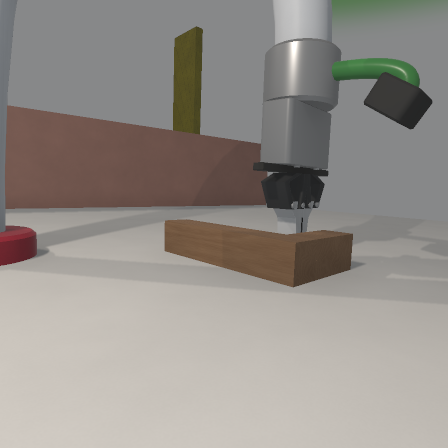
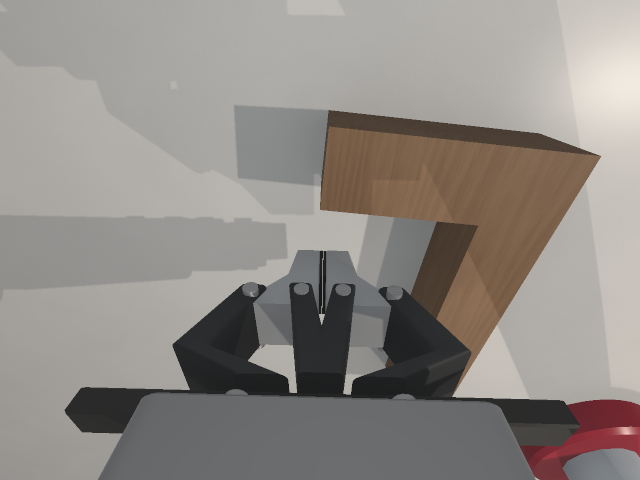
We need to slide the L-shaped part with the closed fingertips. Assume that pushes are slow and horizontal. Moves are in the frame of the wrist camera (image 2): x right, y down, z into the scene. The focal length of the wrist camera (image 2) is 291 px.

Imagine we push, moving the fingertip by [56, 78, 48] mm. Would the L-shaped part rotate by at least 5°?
Yes.

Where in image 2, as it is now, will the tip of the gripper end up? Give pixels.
[422, 402]

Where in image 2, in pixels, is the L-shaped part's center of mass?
[441, 271]

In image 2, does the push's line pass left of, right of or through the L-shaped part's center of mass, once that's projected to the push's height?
Left of it

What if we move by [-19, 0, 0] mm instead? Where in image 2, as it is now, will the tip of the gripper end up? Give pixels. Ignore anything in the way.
[274, 270]

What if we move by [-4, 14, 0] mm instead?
[311, 305]
